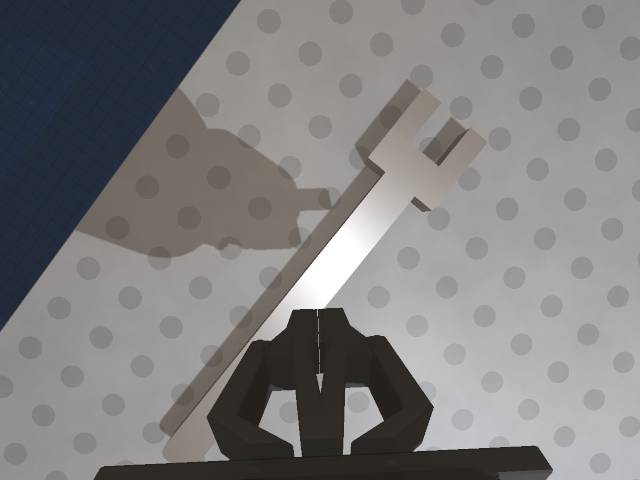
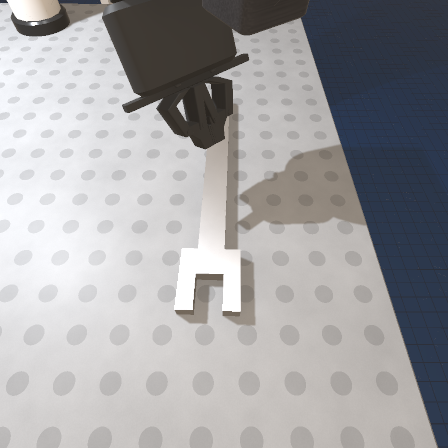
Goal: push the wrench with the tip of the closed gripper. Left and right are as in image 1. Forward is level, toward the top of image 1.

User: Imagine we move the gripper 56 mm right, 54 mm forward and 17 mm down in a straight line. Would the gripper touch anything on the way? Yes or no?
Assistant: No
